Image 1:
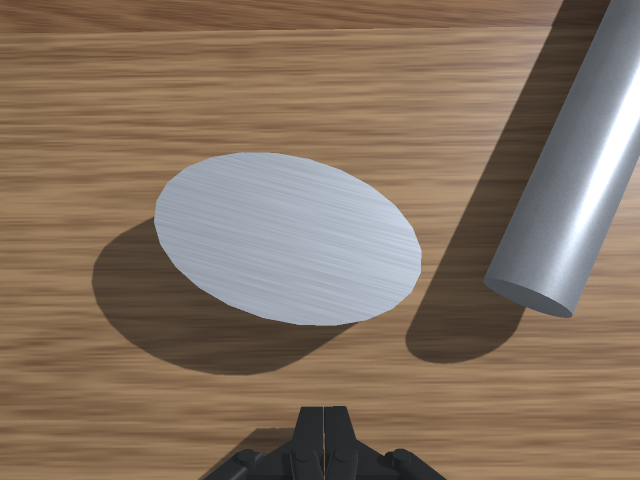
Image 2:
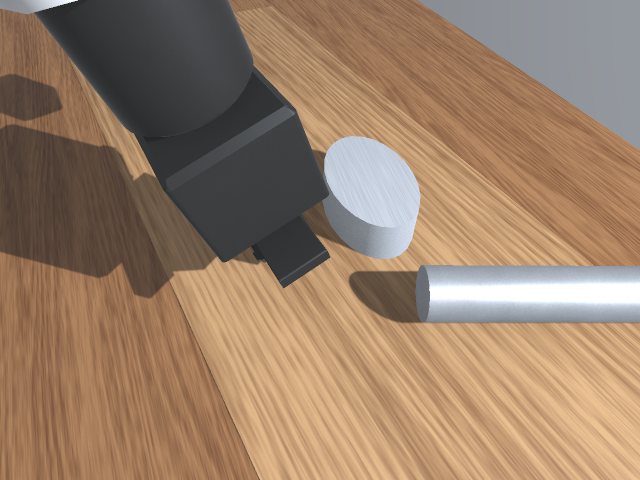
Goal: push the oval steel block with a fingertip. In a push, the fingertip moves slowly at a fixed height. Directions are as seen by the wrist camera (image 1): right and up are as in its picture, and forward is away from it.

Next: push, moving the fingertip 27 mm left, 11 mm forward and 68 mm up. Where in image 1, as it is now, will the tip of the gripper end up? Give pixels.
(248, 231)

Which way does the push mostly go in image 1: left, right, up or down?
up

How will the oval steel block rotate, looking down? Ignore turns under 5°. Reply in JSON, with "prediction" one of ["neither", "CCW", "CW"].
{"prediction": "CW"}
